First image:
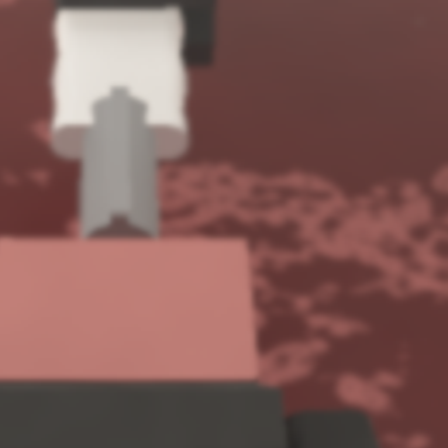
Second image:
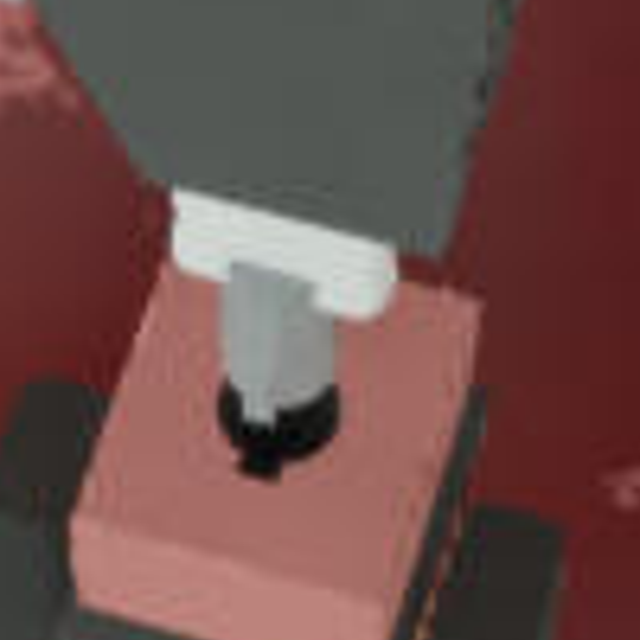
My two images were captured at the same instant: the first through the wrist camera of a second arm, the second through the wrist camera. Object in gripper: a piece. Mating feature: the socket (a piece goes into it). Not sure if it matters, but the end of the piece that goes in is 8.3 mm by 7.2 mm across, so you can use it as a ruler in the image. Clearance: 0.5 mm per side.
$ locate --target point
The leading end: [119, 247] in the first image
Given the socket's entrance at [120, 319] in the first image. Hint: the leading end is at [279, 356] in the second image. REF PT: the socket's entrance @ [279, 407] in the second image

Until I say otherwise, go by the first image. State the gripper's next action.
It's lined up and straight, so guide it straight in.
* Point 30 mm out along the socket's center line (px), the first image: [118, 83]
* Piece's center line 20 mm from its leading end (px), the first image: [119, 94]
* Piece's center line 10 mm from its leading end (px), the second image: [282, 285]
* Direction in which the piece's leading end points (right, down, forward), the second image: [-0.04, 0.31, 0.95]
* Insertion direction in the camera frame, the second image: [-0.04, 0.31, 0.95]
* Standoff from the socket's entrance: 8 mm
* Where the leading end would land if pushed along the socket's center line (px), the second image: [278, 410]
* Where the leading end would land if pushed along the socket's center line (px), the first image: [120, 317]
